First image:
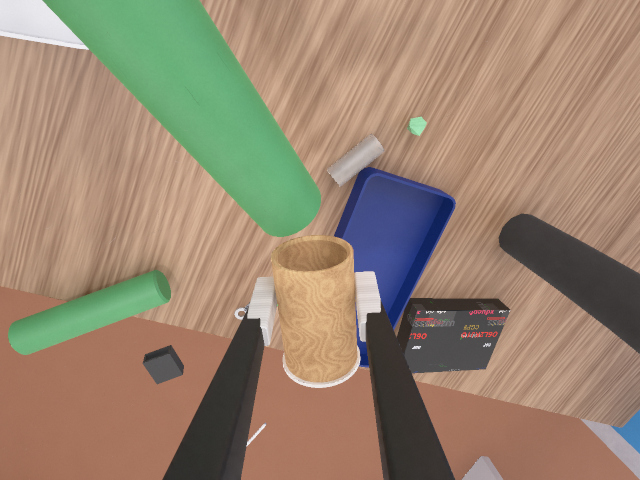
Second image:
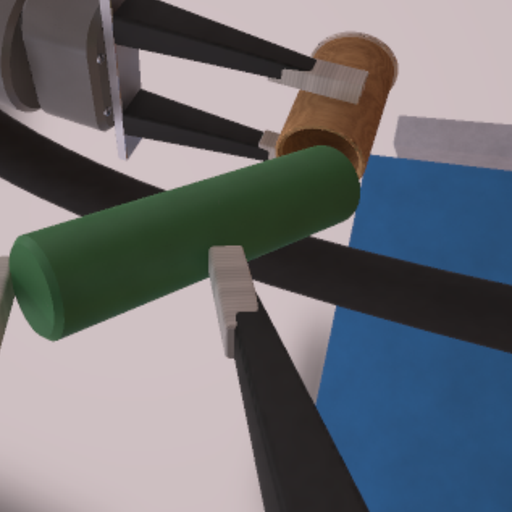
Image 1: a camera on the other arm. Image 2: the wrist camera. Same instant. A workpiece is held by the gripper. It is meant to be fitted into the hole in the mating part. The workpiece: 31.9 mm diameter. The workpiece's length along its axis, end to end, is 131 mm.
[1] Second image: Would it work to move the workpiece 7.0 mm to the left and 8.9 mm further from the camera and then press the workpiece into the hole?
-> No. Swing the workpiece's back end 31° to the right and 19° further from the camera, pivoting on its tip. Then make that move, and guide it straight in.

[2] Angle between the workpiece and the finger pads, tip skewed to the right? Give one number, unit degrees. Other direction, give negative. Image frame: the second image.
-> 55
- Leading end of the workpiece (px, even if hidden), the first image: [290, 209]
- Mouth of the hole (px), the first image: [312, 251]
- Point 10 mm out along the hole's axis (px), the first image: [310, 232]
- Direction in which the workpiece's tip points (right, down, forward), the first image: [0.37, 0.49, 0.79]
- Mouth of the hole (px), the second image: [318, 159]
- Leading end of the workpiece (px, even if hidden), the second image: [329, 183]
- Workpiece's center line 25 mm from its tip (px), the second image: [285, 199]
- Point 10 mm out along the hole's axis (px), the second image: [312, 176]
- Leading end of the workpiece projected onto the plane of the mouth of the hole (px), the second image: [340, 150]
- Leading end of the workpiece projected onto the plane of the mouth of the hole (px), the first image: [294, 245]

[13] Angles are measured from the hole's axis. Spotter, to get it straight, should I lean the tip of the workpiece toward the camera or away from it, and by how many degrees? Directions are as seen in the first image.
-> Toward the camera, 30°

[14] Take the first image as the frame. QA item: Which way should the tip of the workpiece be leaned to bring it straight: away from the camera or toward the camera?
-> The tip should be leaned 30° toward the camera.

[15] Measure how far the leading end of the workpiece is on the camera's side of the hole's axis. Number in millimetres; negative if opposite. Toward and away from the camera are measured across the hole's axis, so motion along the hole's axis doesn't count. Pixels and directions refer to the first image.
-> -8.3

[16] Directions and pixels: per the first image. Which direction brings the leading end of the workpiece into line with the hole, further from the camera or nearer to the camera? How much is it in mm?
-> 8.3 mm nearer
